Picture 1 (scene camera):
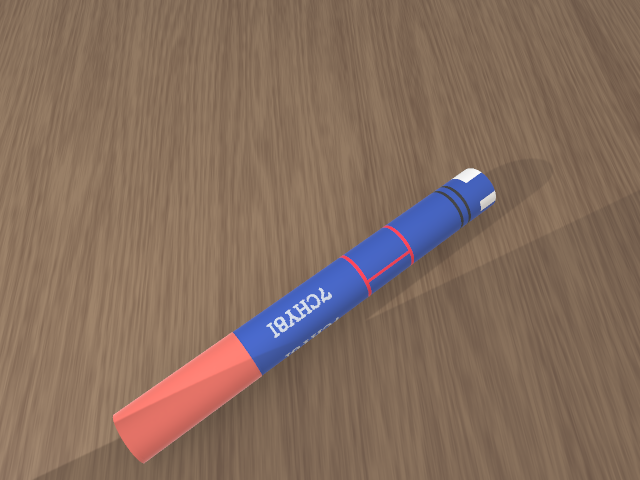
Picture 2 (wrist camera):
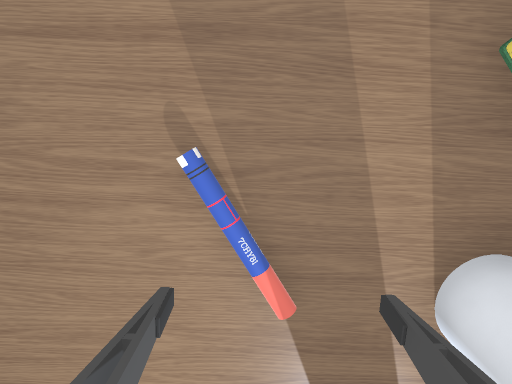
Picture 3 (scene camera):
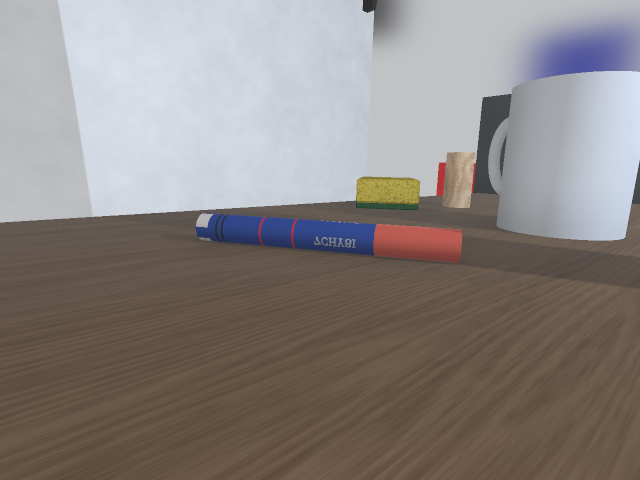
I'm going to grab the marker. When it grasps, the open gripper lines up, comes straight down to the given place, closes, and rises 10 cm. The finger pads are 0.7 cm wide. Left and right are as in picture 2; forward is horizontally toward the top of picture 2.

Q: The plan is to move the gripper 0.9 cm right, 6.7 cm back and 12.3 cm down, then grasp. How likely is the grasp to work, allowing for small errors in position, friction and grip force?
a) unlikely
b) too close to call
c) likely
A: a

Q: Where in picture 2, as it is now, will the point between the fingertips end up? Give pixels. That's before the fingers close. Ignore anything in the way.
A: [277, 296]
